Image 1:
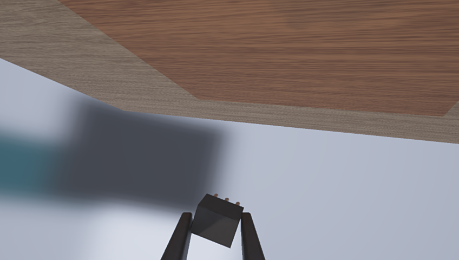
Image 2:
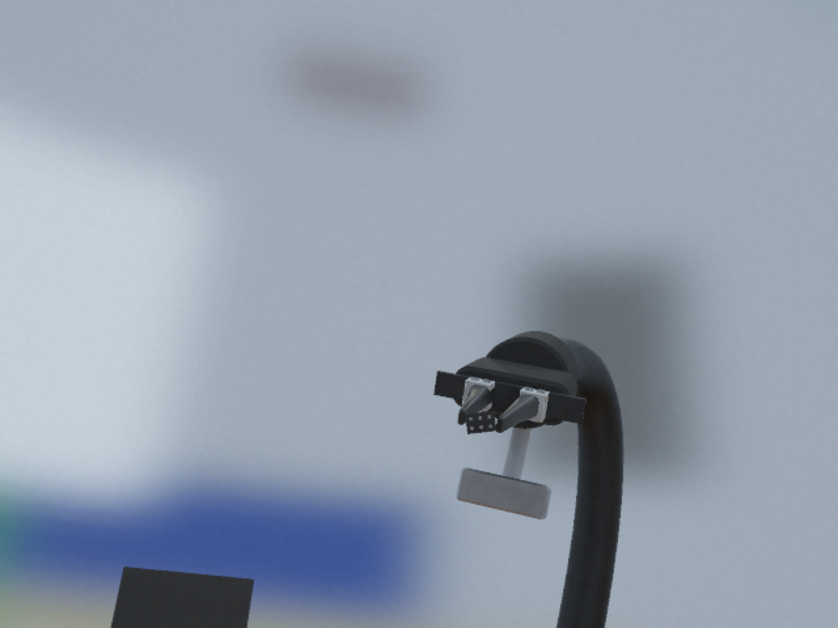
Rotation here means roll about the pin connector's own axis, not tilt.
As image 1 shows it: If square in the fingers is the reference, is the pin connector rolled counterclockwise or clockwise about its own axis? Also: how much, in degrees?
18 degrees clockwise
